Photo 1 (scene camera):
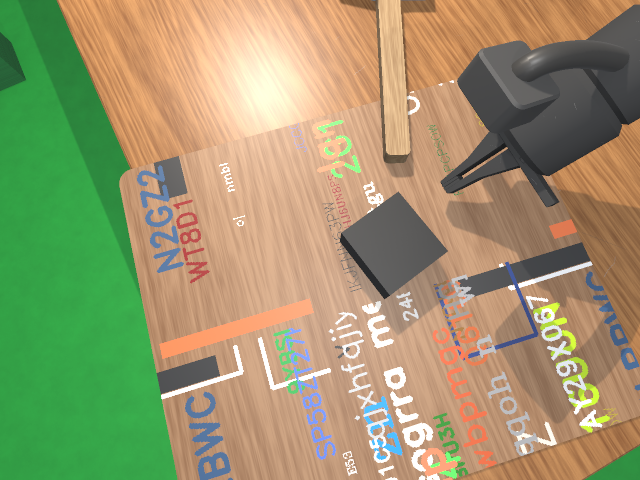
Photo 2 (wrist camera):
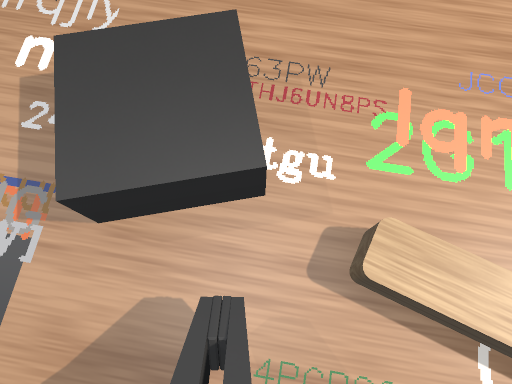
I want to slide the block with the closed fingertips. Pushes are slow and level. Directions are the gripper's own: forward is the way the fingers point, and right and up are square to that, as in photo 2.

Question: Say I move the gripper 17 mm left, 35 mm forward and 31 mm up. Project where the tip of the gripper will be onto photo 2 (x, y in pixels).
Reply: (177, 157)

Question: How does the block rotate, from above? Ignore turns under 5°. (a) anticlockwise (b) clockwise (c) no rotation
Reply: c

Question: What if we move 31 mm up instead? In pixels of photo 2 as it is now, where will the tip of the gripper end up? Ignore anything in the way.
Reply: (218, 221)
